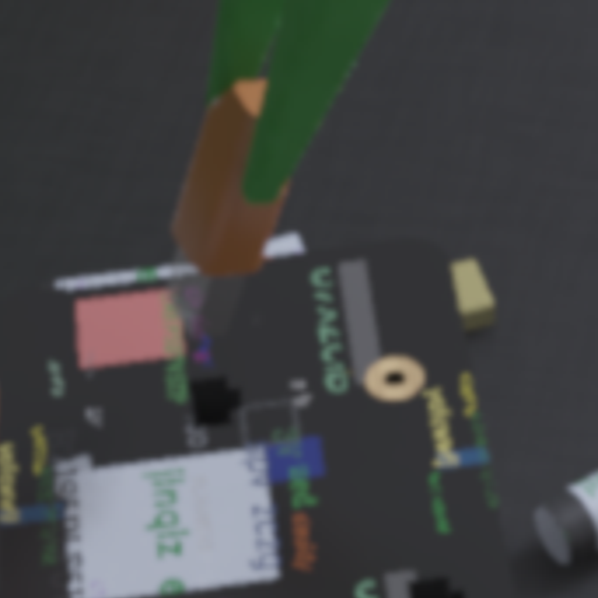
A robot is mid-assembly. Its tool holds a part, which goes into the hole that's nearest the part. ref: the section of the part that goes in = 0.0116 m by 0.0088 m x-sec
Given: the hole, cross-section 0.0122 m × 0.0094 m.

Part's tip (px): [194, 314]
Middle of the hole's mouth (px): [209, 402]
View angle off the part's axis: 50.0 deg
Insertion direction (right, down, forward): [0.04, 0.62, 0.78]
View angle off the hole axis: 44.3 deg
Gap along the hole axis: 21.7 mm
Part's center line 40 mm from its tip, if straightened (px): [161, 135]
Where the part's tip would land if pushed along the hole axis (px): [210, 401]
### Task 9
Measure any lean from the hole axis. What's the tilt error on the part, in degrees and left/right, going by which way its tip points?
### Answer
21.1° left
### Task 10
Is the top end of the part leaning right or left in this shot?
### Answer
Right.
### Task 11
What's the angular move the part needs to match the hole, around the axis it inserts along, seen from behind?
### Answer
20.0 degrees clockwise
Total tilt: 21.1 deg
